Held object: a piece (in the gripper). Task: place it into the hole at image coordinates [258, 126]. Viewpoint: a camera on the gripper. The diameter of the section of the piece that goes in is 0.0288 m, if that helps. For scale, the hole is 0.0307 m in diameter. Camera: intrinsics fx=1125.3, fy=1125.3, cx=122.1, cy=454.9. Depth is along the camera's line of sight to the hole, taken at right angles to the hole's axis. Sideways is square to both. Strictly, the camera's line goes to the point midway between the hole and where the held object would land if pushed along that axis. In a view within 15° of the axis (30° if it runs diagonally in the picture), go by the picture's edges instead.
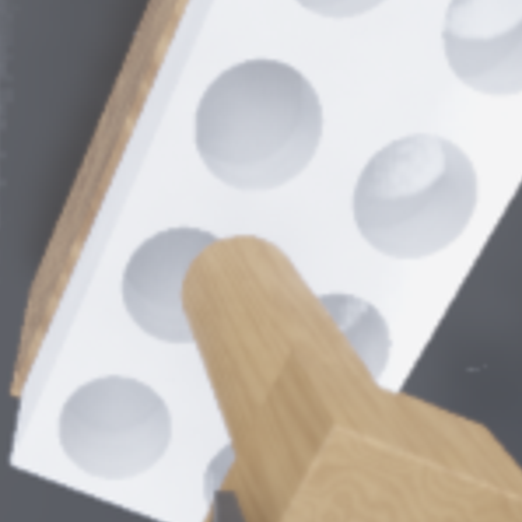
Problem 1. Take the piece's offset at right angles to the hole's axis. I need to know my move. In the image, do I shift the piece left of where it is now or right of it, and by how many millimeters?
Right of it, 20.5 mm
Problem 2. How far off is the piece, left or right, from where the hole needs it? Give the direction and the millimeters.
20.5 mm left
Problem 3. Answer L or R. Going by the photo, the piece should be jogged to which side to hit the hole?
R
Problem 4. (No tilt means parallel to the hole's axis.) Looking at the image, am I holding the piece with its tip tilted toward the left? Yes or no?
Yes
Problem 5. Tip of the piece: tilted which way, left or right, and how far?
3° to the left
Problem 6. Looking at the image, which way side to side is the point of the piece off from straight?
Left
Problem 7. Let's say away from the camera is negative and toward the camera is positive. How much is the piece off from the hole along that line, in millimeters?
-31.7 mm
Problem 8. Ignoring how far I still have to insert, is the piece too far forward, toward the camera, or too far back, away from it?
It's too far back.
